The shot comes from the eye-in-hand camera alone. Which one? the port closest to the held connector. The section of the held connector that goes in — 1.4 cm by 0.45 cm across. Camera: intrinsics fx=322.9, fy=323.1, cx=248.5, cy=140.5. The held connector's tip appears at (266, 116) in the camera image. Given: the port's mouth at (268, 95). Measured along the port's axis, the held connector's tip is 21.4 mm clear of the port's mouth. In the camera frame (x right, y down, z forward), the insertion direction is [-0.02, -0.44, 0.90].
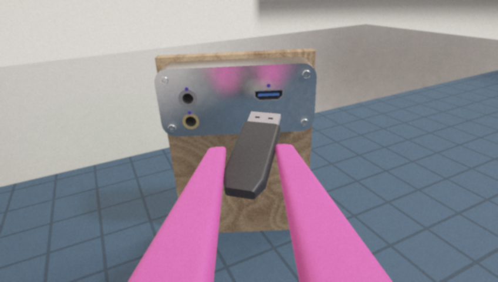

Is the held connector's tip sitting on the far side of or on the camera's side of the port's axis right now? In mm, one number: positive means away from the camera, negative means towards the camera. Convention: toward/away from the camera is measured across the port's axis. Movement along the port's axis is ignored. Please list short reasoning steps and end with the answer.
Tip at (266, 116), port at (268, 95)
Gap along the axis ≈ 21.4 mm
Pushed straight in, it lands at (263, 101)
Its miss has a component of 4.9 px away from the camera
Scale that way ≈ 1.79 px/mm
Offset = 4.9 / 1.79 = 2.7 mm
Answer: 2.7
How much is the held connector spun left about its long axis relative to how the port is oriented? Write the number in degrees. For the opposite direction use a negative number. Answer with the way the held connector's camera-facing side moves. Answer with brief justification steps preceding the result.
Across its tip, its midline runs from (251, 114) to (280, 117)
Matched to the port, that would run from (251, 114) to (280, 117)
So it's rolled about 0°
Answer: 0
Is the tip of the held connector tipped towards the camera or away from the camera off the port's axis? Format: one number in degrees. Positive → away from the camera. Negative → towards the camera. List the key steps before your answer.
Tip at (266, 116)
30 mm back along its center line: (251, 160)
If it were straight, that would be at (270, 144)
The difference has a component of 13.6 px away from the camera
At about 2.21 px/mm, that's 13.6 / 2.21 = 6.2 mm
Its back end leans asin(6.2 / 30) = 12° that way, so its tip points towards the camera
Answer: -12
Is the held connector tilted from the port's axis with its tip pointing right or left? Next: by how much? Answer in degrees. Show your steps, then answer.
Tip at (266, 116)
30 mm back along its center line: (251, 160)
If it were straight, that would be at (270, 144)
The difference has a component of 22.9 px left
At about 2.51 px/mm, that's 22.9 / 2.51 = 9.1 mm
Its back end leans asin(9.1 / 30) = 18° that way, so its tip points right
Answer: 18° right
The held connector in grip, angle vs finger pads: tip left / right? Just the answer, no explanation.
Right
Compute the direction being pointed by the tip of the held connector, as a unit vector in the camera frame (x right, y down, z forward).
[0.24, -0.65, 0.72]
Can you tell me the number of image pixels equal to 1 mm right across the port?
1.9
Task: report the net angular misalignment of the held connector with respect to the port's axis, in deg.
22
